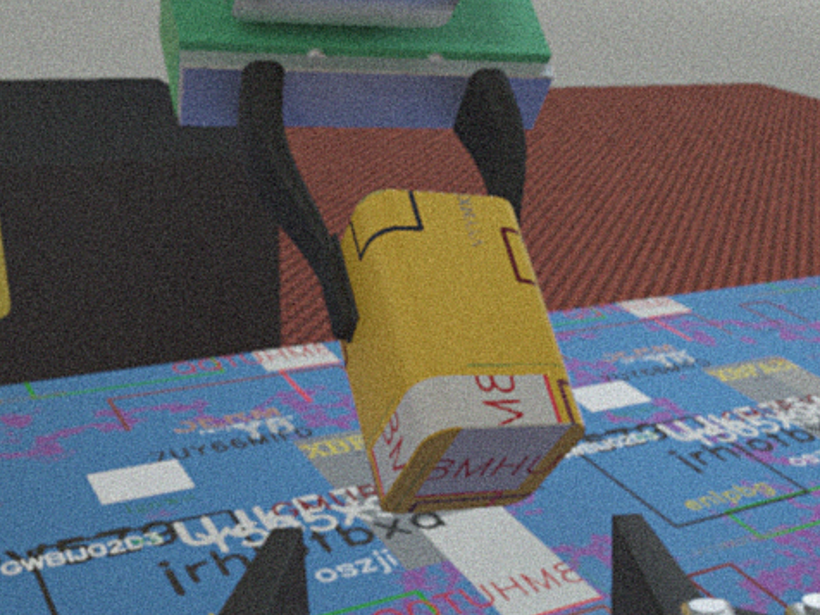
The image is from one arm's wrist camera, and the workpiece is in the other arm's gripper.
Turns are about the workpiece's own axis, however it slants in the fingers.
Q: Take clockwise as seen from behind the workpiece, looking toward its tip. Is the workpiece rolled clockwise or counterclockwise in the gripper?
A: counterclockwise
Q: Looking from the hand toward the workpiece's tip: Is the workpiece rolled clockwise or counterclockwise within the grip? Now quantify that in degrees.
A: counterclockwise, 6°
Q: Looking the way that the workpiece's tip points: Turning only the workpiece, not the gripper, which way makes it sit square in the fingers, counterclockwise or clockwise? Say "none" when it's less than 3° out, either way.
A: clockwise
